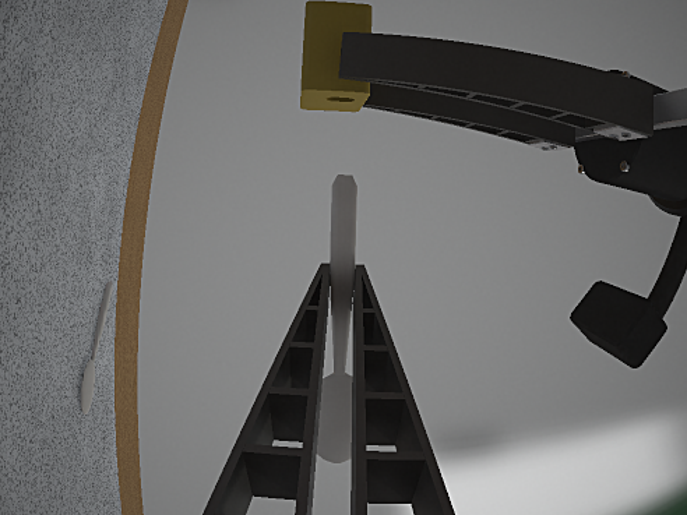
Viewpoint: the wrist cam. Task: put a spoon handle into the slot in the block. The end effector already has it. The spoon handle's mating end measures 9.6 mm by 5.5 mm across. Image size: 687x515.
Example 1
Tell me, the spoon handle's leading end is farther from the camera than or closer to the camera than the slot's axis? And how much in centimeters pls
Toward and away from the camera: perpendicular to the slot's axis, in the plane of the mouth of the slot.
Unclear from this view: somewhere between 0.8 cm closer and 0.2 cm farther. I'd look again from closer, or from another side.

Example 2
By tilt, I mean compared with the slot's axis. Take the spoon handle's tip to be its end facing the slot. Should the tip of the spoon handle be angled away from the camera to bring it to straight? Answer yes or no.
no

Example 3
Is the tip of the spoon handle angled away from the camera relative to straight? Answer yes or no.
yes

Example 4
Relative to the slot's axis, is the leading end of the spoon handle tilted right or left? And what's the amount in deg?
Left, 1°

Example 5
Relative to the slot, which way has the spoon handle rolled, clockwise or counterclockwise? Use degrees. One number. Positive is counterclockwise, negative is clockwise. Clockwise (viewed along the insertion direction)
1

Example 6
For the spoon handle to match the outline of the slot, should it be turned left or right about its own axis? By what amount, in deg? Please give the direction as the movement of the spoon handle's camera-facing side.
Right, 1°

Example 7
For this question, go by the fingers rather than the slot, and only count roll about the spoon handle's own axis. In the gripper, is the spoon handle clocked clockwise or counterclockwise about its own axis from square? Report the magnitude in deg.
Clockwise, 5°
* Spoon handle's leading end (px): [344, 175]
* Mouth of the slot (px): [340, 99]
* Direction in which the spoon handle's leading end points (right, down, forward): [0.03, -0.99, -0.15]
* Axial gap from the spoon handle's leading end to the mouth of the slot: 3.0 cm
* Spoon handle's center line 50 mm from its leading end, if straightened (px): [339, 306]
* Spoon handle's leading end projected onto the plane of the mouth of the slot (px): [347, 97]
